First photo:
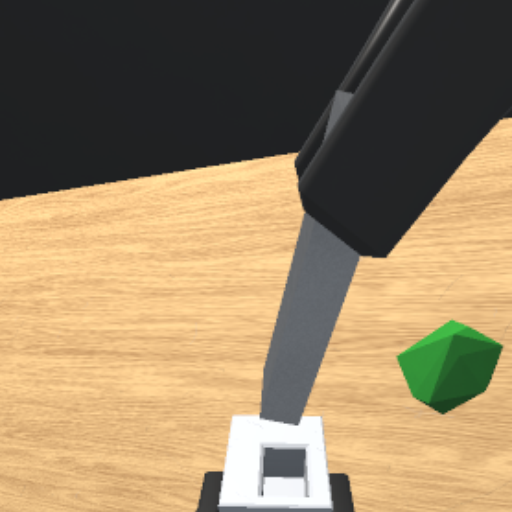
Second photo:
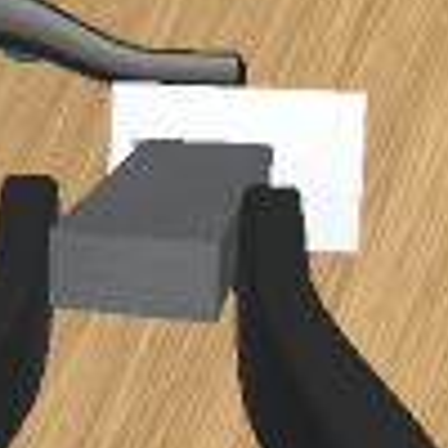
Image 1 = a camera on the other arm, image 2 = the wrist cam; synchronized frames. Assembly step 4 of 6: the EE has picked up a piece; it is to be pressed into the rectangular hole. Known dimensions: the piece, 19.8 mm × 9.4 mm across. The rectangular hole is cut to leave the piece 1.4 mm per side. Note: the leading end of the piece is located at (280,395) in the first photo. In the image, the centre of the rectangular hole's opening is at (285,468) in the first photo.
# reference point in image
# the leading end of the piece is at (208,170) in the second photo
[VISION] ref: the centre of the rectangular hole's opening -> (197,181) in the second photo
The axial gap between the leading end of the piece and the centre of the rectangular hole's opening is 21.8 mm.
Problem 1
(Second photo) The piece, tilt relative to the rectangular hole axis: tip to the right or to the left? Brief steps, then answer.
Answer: Tip at (208,170)
50 mm back along its center line: (145,255)
If it were straight, that would be at (228,168)
The difference has a component of 81.9 px to the left
At about 8.43 px/mm, that's 81.9 / 8.43 = 9.7 mm
Its rear end leans asin(9.7 / 50) = 11° that way, so its tip points to the right
Answer: Right
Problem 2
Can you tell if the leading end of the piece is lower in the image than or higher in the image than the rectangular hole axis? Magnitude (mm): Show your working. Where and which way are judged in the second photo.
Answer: Tip at (208,170), rectangular hole at (197,181)
Gap along the axis ≈ 21.8 mm
Pushed straight in, it lands at (202,170)
Its miss has a component of 10.0 px toward the top of the picture
Scale that way ≈ 5.67 px/mm
Offset = 10.0 / 5.67 = 1.8 mm
Answer: 1.8 mm higher
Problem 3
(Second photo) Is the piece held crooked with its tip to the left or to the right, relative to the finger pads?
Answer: Right
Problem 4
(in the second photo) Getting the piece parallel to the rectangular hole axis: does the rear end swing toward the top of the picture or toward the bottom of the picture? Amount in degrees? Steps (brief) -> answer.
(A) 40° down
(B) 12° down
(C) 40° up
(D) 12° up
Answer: Tip at (208,170)
50 mm back along its center line: (145,255)
If it were straight, that would be at (228,168)
The difference has a component of 87.7 px toward the bottom of the picture
At about 8.37 px/mm, that's 87.7 / 8.37 = 10.5 mm
Its rear end leans asin(10.5 / 50) = 12° that way, so its tip points toward the top of the picture
Answer: D
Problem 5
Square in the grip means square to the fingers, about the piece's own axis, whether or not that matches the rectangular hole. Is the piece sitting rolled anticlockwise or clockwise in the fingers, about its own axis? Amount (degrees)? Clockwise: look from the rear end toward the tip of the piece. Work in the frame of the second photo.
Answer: 1° anticlockwise
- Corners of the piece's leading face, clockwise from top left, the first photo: (263,367), (298,374), (298,425), (259,418)
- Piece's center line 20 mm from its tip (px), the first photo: (302,324)
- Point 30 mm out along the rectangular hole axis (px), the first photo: (288,365)
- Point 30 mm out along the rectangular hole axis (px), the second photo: (205,181)
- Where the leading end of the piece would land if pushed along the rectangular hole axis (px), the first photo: (278,466)
